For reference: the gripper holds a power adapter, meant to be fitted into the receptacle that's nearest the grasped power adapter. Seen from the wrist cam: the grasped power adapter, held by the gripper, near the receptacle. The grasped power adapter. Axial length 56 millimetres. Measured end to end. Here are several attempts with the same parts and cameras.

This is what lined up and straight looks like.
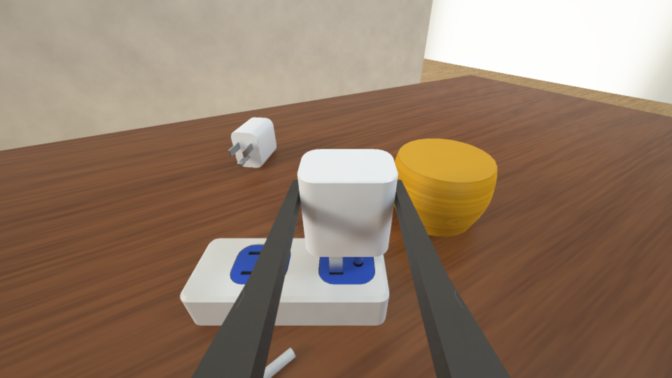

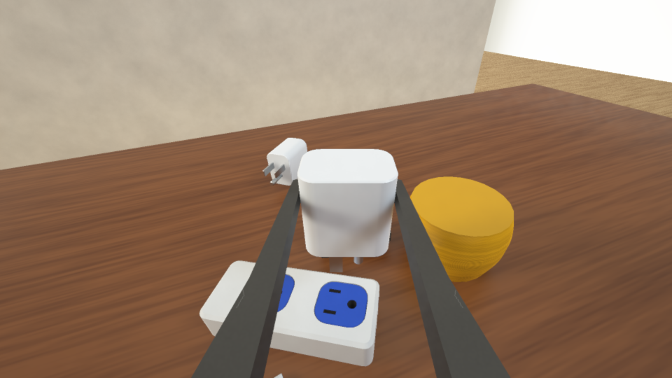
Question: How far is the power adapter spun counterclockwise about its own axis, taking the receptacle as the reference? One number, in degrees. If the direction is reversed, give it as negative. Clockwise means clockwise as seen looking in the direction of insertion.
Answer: 11
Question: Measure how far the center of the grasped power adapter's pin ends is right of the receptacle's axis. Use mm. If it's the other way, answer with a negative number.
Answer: 4.3
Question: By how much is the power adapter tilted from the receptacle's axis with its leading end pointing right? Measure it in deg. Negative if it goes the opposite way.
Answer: -2
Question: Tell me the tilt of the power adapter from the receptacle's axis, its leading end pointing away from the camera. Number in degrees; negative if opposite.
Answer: -1
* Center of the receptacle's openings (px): (341, 302)
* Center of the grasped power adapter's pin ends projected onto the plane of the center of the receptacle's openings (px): (348, 292)
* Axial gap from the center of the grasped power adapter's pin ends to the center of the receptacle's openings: 27.4 mm

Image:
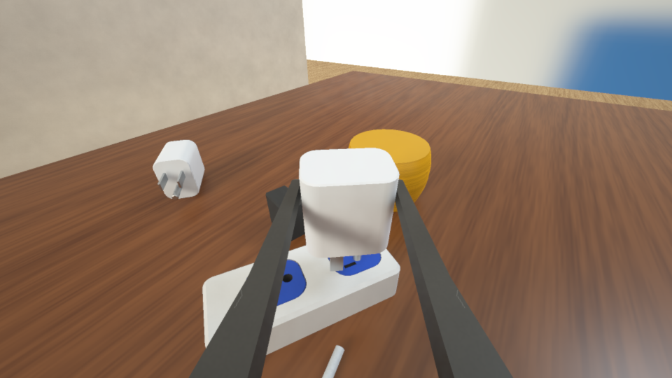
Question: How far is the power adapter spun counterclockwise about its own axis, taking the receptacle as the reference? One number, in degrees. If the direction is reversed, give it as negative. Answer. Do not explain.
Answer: -19
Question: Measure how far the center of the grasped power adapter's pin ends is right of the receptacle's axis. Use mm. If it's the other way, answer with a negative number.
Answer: -4.1
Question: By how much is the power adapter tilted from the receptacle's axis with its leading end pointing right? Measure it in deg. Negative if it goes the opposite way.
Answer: -1
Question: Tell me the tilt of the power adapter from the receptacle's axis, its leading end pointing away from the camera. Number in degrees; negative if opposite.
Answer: 2
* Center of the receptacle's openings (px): (353, 253)
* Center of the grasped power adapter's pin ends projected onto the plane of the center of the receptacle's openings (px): (345, 267)
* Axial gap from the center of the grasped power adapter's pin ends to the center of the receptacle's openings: 7.0 mm
